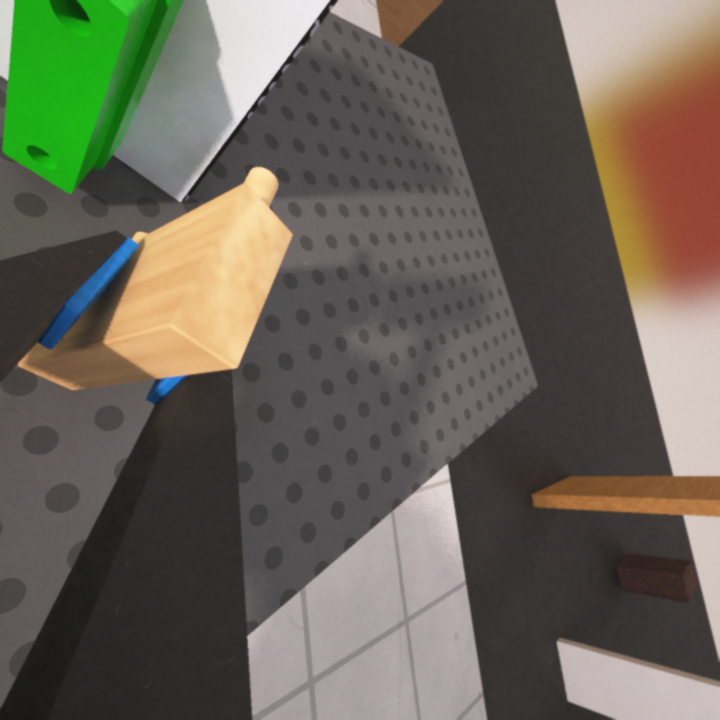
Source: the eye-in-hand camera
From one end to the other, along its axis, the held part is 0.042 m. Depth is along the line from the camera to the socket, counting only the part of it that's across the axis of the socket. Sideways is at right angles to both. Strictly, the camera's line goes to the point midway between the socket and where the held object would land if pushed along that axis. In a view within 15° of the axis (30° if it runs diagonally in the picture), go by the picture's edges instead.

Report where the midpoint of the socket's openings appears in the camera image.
(53, 99)
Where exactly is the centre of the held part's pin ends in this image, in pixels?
(198, 213)
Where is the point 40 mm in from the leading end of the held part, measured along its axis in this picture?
(113, 356)
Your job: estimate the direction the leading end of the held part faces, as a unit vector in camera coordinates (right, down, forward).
[0.22, -0.86, 0.46]
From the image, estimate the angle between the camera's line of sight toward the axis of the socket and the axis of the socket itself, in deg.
53°
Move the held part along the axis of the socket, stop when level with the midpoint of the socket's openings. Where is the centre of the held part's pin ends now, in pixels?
(215, 183)
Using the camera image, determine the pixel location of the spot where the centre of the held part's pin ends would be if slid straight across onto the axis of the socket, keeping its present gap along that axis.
(25, 128)
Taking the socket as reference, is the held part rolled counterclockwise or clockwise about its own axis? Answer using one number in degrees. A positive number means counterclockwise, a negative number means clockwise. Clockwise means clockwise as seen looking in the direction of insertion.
-13
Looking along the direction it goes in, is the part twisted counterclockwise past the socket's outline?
No.
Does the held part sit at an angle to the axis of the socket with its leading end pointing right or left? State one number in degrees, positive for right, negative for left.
1
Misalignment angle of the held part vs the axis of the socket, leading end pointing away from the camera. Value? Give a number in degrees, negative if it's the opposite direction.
0
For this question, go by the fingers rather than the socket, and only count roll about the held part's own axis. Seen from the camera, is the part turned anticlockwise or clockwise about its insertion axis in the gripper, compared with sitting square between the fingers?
Clockwise
